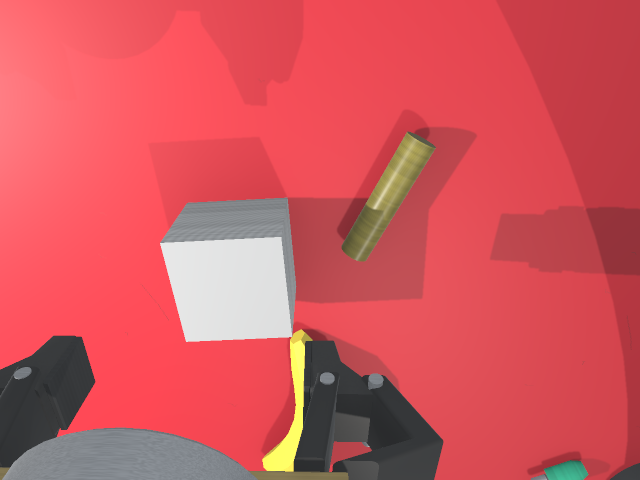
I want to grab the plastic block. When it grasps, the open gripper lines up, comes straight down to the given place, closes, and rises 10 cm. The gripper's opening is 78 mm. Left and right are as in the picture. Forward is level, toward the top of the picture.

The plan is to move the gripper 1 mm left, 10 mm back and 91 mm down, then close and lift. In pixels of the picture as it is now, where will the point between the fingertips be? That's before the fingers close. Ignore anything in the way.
[239, 257]

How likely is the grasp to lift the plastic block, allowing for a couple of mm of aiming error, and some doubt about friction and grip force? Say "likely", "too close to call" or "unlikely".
likely
